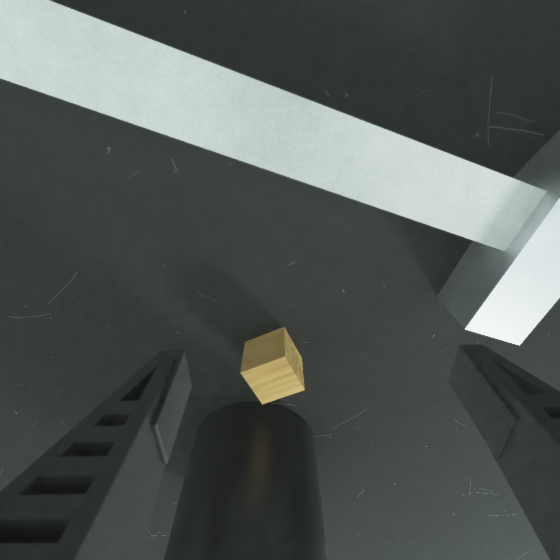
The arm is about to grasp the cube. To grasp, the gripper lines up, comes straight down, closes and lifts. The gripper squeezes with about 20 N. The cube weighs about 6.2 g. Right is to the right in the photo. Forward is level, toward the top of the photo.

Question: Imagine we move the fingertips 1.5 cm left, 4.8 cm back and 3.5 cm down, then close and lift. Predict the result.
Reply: The fingers miss it, and close on air.

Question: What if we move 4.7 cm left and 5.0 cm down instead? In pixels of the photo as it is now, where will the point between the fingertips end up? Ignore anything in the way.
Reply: (193, 282)

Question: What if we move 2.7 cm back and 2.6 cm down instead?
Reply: (308, 373)
